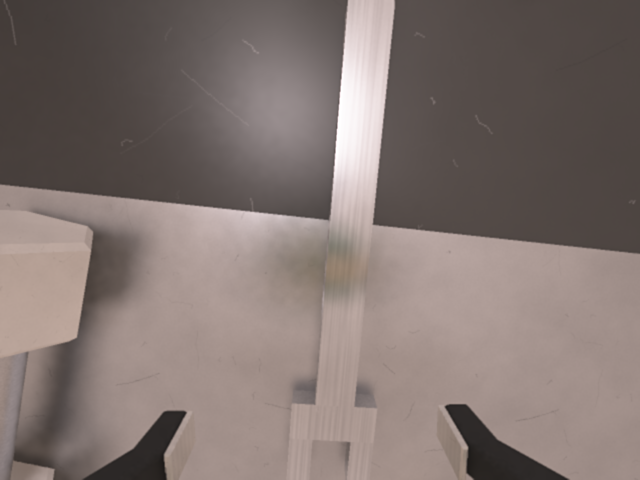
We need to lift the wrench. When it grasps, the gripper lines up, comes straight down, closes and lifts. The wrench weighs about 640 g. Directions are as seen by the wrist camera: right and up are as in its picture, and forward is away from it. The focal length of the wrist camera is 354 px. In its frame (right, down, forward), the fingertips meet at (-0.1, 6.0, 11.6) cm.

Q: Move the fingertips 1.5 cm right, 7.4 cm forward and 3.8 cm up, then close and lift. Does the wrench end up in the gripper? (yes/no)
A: yes

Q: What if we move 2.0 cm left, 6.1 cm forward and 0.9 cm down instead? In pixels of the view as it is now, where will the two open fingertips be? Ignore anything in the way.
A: (199, 380) and (357, 376)

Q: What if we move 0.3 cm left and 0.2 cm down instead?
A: (185, 433) and (427, 427)

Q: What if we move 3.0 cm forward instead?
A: (220, 386) and (413, 382)

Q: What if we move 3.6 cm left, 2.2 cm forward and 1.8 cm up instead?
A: (121, 349) and (324, 345)

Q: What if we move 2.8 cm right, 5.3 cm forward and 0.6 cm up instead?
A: (294, 355) and (459, 351)

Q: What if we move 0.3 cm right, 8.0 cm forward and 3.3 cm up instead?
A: (251, 289) and (394, 286)

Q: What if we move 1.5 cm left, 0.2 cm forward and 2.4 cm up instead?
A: (153, 348) and (390, 343)

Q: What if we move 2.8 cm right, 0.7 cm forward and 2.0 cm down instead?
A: (284, 473) and (511, 467)
